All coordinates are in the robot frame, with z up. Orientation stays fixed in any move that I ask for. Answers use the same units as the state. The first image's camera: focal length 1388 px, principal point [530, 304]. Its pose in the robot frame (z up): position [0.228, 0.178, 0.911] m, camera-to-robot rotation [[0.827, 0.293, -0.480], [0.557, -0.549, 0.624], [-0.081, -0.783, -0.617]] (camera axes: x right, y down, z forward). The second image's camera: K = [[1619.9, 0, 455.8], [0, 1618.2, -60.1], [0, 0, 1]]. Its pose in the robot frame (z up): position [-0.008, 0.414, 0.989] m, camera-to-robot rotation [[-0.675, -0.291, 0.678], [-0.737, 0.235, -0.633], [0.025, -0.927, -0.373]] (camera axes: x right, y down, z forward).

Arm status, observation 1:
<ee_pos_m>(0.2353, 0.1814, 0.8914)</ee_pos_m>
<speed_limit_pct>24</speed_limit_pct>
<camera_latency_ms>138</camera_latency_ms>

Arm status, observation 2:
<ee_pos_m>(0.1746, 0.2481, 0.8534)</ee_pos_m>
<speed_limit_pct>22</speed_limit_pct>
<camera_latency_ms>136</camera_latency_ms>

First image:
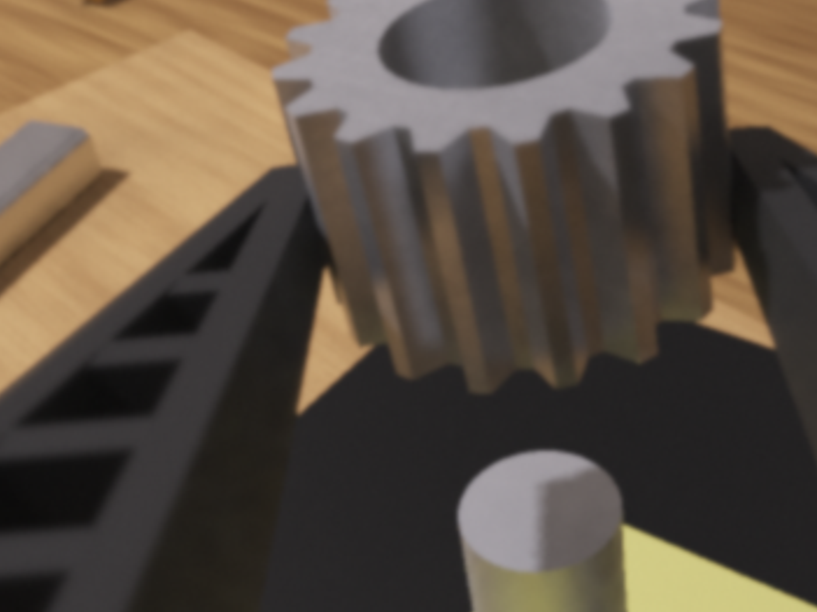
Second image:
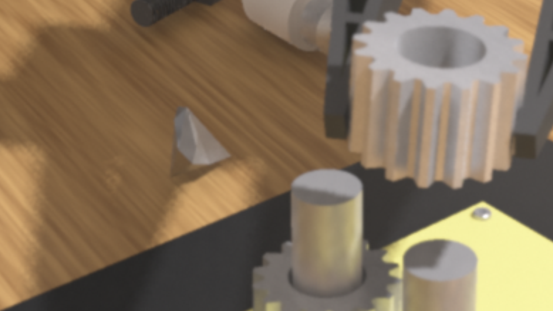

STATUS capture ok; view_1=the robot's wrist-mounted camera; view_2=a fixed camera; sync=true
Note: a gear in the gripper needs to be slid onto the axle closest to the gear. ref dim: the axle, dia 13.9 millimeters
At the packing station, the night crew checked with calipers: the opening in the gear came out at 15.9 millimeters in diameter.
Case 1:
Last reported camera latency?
136 ms
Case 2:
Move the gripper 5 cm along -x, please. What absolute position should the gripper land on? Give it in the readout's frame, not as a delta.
(0.1246, 0.2481, 0.8534)
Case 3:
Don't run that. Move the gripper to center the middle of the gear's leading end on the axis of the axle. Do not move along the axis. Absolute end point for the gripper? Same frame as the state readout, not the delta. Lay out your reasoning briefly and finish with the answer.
Now at (0.1746, 0.2481, 0.8534)
Move by (-0.0003, -0.0023, 0.0000)
x: 0.1746 - 0.0003 = 0.1743
y: 0.2481 - 0.0023 = 0.2458
z: 0.8534 + 0.0000 = 0.8534
So: (0.1743, 0.2458, 0.8534)
